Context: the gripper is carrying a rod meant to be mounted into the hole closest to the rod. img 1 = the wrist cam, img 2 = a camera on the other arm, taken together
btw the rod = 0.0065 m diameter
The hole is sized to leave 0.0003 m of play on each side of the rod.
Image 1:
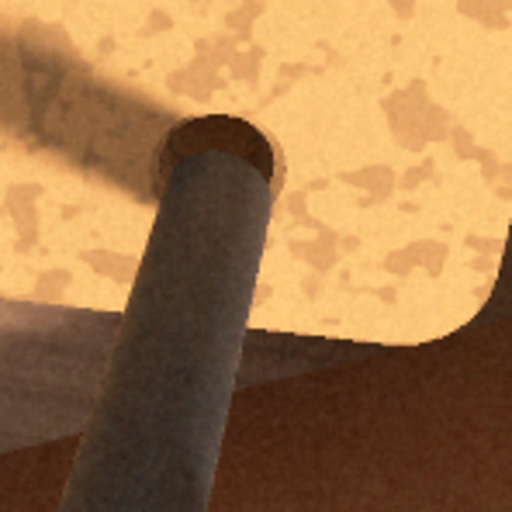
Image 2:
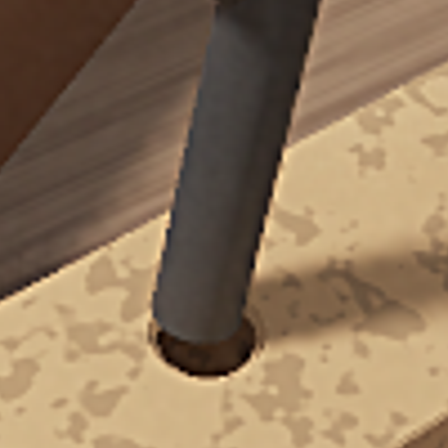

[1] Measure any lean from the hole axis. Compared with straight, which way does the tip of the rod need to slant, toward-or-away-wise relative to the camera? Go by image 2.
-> Away from the camera
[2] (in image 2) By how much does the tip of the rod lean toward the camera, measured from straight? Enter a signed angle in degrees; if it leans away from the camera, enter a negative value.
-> 11°
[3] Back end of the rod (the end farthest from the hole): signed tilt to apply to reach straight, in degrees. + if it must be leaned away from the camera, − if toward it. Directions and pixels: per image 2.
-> -11°
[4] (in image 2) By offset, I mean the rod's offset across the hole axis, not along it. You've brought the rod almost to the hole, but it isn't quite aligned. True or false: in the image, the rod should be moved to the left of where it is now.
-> False
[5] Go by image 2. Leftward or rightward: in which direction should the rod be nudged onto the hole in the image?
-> Rightward
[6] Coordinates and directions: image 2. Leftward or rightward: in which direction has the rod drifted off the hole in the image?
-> Leftward
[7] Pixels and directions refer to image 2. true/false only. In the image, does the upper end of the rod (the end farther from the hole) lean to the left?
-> false
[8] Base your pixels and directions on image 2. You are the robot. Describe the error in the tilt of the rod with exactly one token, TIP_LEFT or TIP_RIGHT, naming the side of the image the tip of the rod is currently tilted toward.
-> TIP_LEFT
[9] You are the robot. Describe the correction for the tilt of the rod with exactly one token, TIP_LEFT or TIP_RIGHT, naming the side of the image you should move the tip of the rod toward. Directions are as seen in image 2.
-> TIP_RIGHT
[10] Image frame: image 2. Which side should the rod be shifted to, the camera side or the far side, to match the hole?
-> The camera side, 0.8 mm.
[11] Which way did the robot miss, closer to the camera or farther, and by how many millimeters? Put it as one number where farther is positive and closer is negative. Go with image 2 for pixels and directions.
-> +0.8 mm
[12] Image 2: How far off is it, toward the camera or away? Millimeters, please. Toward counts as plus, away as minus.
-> -0.8 mm
